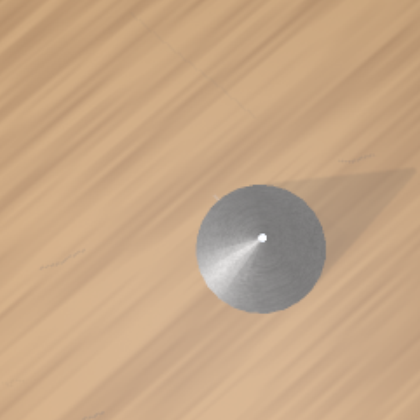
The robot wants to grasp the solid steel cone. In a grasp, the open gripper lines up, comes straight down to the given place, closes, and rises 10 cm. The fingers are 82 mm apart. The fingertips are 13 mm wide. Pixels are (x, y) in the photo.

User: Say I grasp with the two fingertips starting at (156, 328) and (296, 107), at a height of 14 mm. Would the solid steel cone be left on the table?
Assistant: Yes.
